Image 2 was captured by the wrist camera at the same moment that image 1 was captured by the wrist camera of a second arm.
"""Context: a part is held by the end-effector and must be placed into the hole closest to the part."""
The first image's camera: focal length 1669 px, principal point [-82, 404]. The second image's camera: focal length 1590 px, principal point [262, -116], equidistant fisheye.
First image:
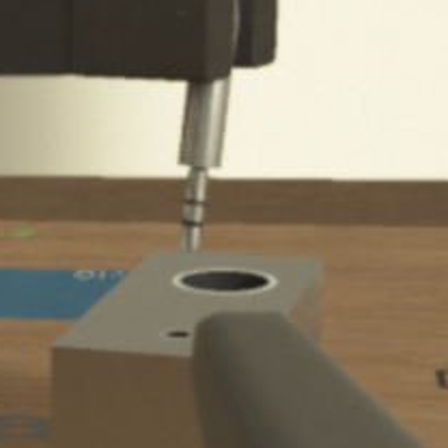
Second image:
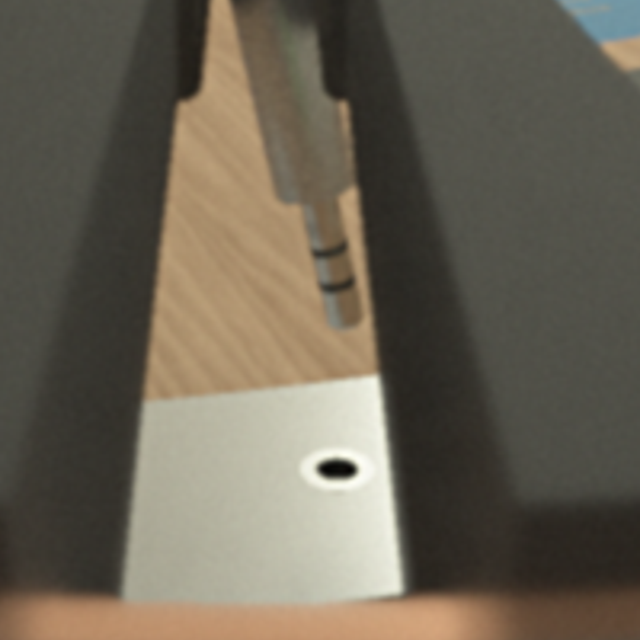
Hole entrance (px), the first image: [178, 334]
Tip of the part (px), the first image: [189, 252]
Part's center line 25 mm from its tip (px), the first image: [206, 99]
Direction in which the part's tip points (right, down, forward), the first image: [-0.09, 0.99, 0.14]
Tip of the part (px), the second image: [346, 323]
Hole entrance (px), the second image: [337, 469]
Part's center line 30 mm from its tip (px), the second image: [276, 13]
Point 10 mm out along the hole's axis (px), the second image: [339, 379]
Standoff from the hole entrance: 14.7 mm
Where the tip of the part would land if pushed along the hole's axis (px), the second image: [343, 458]
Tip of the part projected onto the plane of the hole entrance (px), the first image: [187, 337]
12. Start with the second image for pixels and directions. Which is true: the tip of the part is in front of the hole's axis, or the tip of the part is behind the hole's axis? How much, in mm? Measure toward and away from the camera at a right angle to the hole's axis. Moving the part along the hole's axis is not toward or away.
Behind, 2.0 mm
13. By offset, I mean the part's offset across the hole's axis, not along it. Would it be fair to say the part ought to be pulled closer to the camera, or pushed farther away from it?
pulled
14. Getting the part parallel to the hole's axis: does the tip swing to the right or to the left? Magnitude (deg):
Left, 12°
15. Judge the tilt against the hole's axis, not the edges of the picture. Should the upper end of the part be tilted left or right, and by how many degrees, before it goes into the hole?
Right, 12 degrees
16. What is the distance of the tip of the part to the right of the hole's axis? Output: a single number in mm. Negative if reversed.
0.5
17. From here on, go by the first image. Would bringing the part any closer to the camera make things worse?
Yes
